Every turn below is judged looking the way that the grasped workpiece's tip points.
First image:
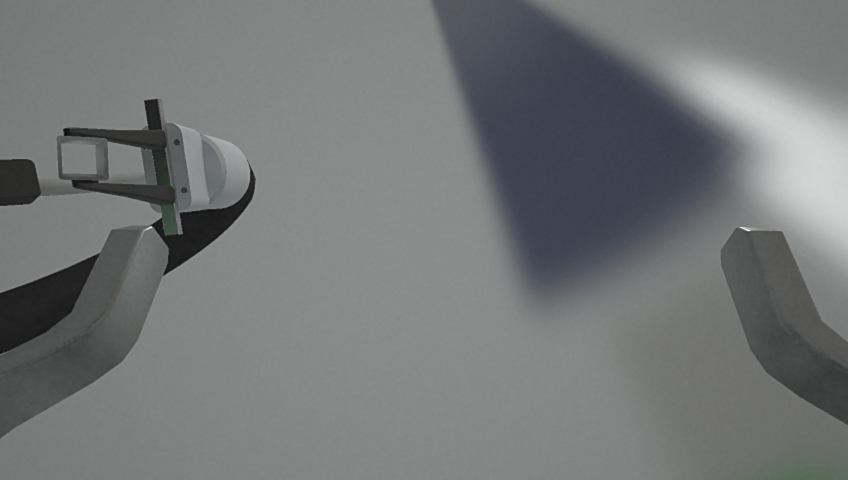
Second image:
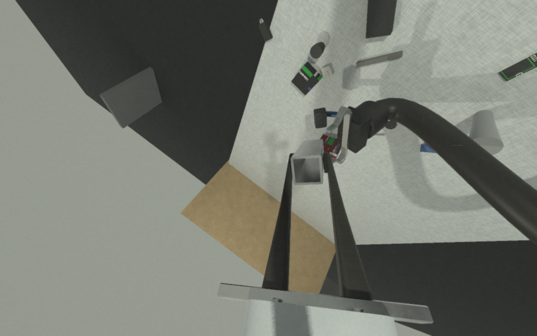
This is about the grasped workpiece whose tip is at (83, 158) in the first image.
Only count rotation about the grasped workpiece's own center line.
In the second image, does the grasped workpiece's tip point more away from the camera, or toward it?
away
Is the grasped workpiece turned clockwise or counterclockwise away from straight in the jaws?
counterclockwise
